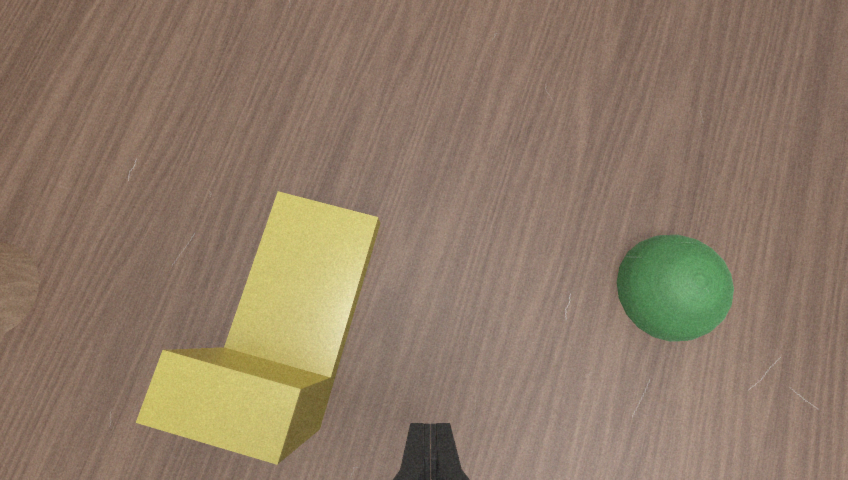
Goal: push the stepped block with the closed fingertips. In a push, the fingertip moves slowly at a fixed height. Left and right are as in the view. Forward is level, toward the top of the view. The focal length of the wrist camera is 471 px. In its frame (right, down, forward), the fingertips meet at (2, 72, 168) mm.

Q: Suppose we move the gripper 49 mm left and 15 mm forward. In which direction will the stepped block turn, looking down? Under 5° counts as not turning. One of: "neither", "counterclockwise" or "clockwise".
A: clockwise
